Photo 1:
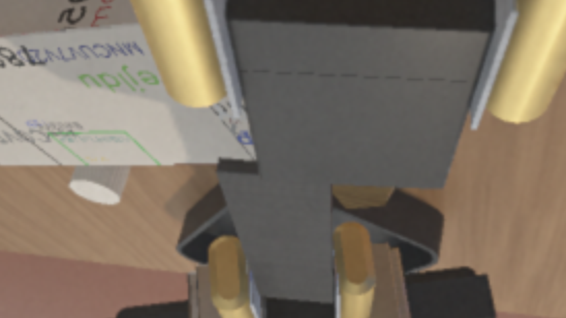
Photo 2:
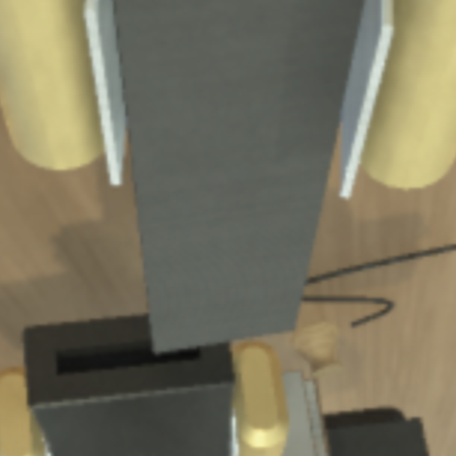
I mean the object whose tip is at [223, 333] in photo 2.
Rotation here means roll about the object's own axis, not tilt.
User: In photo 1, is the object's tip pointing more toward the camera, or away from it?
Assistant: toward

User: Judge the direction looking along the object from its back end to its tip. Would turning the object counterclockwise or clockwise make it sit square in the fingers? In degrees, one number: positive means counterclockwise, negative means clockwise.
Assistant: -13

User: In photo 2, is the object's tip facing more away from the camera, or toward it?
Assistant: away

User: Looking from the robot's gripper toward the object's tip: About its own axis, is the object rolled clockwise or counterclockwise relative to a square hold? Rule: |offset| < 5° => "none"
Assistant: counterclockwise

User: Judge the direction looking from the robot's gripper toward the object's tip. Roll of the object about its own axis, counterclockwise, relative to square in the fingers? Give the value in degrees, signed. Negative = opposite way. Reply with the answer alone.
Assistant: 13
